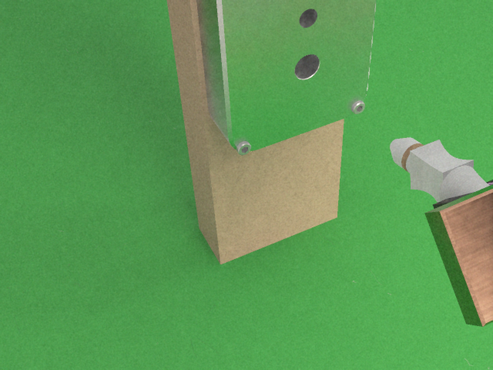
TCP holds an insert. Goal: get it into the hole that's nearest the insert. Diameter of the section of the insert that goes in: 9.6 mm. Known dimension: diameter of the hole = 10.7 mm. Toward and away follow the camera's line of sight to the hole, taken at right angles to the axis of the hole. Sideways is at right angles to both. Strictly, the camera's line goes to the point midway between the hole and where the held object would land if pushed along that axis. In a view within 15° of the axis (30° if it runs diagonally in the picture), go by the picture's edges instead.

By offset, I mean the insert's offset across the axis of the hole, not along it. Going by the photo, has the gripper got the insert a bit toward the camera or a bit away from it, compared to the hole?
A bit toward the camera, 2.5 mm.

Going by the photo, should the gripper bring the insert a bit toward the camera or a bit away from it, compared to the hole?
A bit away from the camera, 2.5 mm.

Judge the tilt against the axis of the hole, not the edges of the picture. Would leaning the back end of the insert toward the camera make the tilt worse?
Yes

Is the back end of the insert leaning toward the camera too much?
Yes

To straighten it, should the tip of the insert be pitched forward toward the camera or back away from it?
The tip should be pitched forward toward the camera.

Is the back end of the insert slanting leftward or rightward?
It slants rightward.

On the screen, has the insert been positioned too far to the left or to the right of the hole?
It has been positioned too far to the right.

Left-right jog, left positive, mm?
2.9 mm

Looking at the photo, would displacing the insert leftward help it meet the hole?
Yes
